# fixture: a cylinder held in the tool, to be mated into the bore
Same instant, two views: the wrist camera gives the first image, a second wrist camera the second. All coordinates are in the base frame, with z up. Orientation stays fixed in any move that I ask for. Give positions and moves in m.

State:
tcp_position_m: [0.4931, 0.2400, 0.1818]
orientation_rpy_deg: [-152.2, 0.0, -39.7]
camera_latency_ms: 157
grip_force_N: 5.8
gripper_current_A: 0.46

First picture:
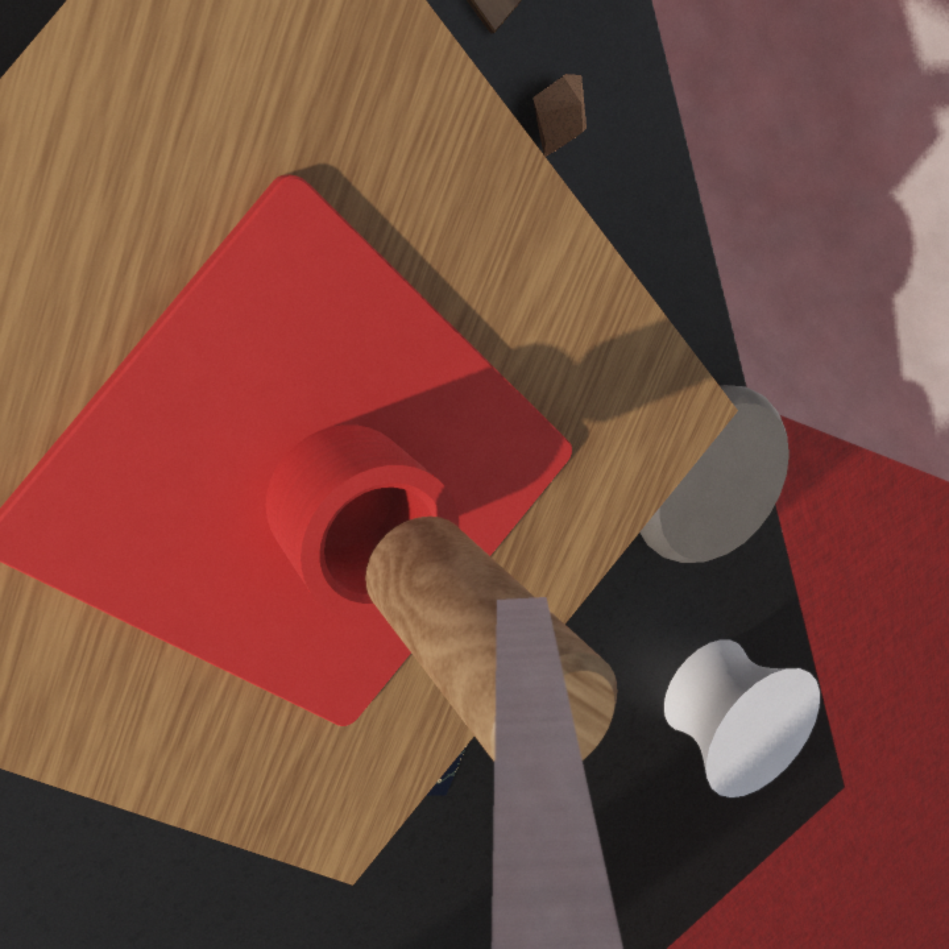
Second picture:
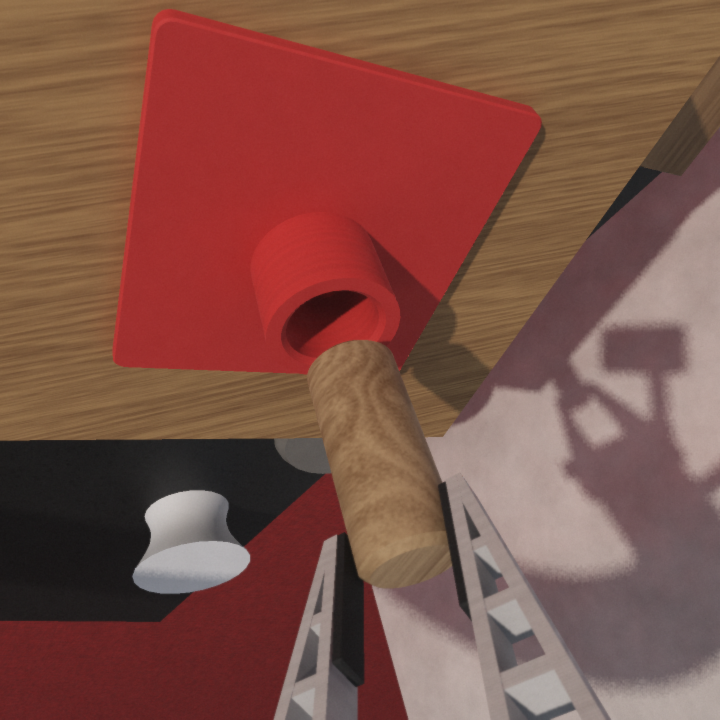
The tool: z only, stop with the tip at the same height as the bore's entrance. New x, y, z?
[0.4931, 0.2400, 0.1705]
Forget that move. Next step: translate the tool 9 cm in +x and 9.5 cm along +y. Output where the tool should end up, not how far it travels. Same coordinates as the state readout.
[0.5831, 0.3350, 0.1818]
